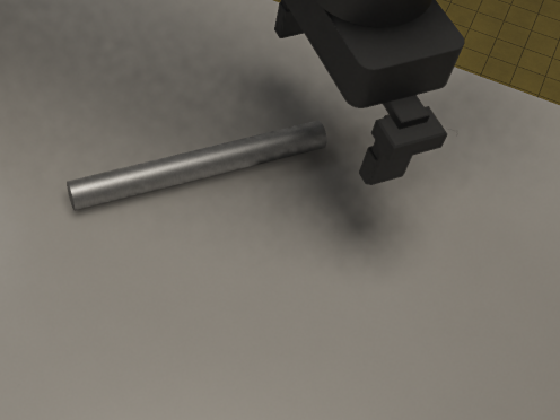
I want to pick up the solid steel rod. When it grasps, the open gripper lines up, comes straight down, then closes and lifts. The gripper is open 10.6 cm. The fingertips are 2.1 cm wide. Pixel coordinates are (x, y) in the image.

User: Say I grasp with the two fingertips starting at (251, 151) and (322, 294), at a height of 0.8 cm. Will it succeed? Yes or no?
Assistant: No
